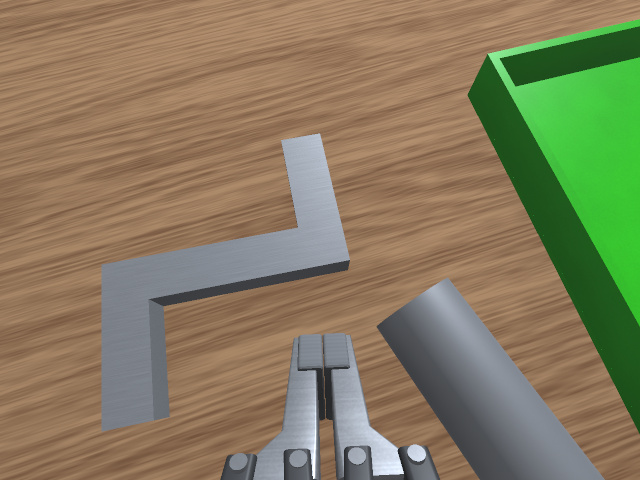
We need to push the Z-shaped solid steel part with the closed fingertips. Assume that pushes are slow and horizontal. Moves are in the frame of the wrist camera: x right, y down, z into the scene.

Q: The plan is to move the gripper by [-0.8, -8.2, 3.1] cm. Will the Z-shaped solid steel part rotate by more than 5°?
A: Yes
